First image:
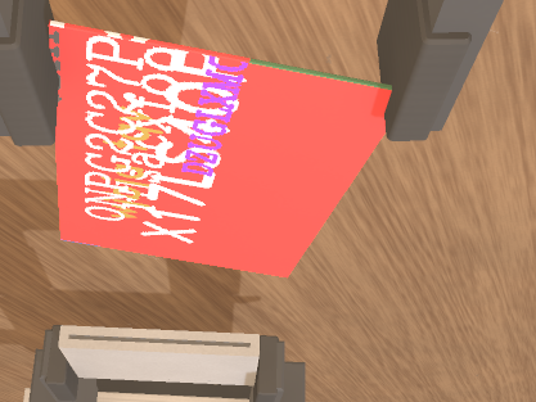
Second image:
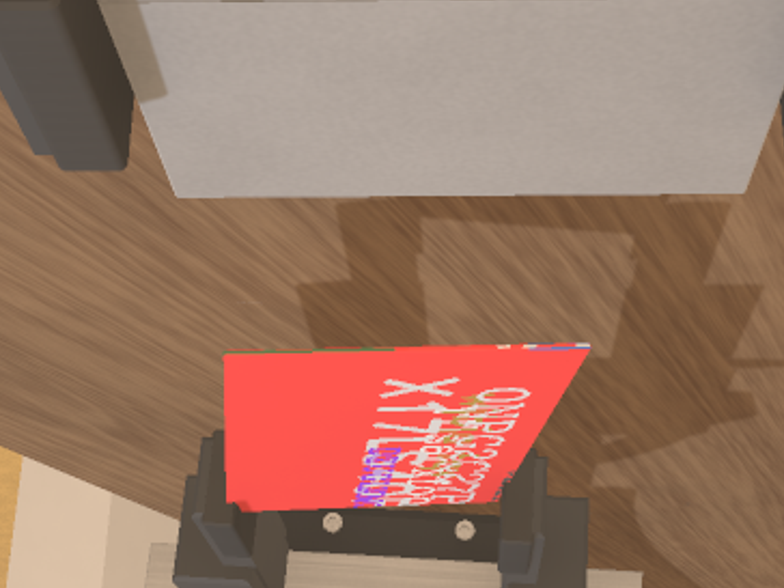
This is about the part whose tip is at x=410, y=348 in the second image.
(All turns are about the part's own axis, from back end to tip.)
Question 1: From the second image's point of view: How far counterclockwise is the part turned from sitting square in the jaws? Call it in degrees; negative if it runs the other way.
8
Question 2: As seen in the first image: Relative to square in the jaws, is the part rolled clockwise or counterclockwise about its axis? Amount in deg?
Clockwise, 8°
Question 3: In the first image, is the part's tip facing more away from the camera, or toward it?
Away
